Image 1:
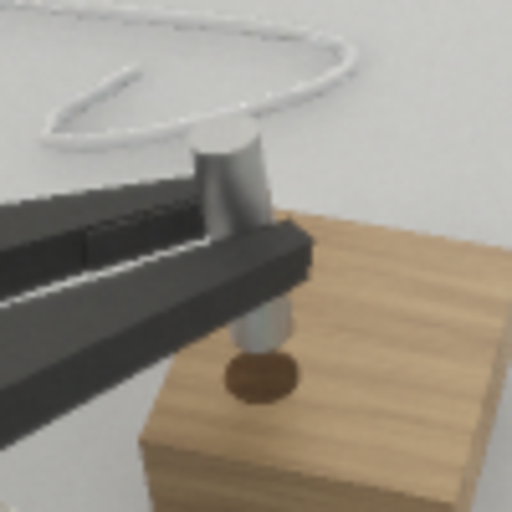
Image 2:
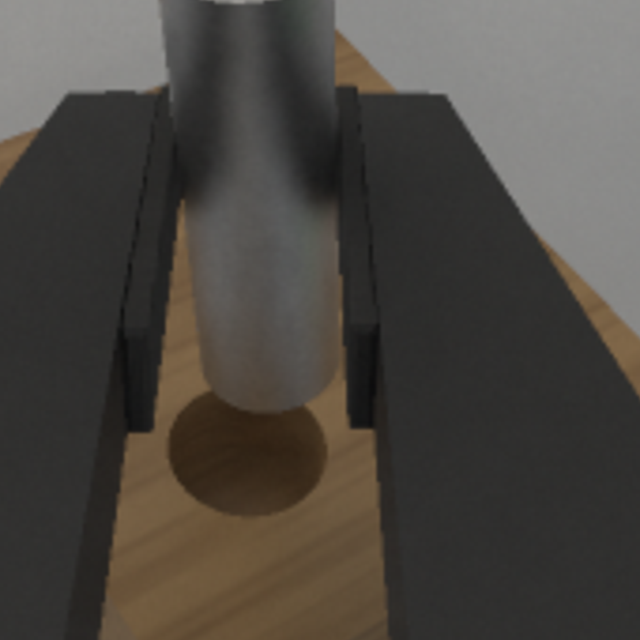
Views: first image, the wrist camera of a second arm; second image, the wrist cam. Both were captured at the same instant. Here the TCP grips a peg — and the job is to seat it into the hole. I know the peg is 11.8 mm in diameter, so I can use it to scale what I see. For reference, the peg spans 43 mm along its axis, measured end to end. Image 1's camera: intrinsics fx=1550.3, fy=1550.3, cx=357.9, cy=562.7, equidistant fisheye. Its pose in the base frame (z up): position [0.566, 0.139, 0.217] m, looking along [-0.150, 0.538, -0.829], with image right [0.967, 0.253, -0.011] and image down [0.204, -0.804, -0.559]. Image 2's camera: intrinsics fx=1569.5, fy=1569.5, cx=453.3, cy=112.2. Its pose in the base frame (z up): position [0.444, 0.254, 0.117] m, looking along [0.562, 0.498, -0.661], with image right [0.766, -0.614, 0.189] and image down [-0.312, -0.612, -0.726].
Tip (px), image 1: [262, 331]
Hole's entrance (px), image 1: [261, 375]
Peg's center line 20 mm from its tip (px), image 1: [244, 243]
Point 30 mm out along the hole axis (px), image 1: [251, 261]
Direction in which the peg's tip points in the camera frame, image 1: [0.11, 0.65, 0.75]
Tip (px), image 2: [270, 355]
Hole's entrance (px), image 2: [248, 447]
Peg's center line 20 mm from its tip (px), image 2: [259, 190]
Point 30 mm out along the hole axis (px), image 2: [288, 218]
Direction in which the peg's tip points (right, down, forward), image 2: [-0.04, 0.73, 0.68]
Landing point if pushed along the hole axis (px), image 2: [255, 441]
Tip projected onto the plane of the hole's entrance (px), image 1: [266, 375]
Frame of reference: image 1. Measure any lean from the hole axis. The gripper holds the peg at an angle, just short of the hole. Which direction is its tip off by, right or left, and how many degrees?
Right, 5 degrees
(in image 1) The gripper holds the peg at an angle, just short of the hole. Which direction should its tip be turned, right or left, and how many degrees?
Left, 5 degrees
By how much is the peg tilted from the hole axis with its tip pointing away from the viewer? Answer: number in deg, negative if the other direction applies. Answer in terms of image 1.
-7
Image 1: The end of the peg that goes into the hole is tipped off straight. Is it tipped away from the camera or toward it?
toward
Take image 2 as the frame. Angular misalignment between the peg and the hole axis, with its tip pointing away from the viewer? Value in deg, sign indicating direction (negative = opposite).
1
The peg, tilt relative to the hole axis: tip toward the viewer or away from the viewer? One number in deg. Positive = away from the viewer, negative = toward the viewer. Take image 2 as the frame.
1
